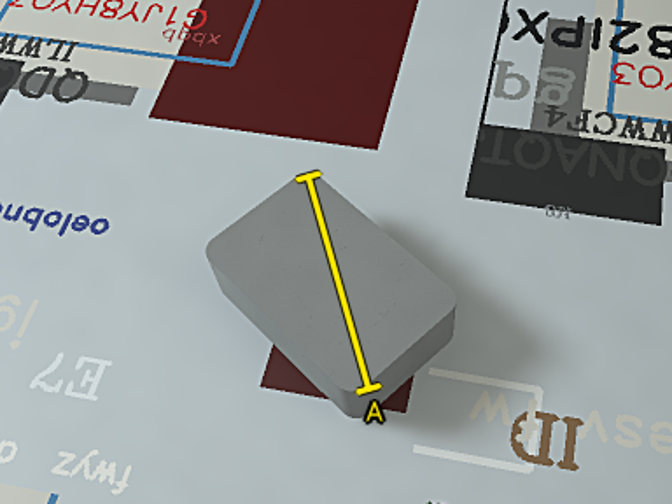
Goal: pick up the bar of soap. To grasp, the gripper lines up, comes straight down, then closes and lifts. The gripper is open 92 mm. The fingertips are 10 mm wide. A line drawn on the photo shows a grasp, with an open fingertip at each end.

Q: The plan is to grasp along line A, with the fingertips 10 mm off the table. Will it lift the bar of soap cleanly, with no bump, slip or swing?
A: No
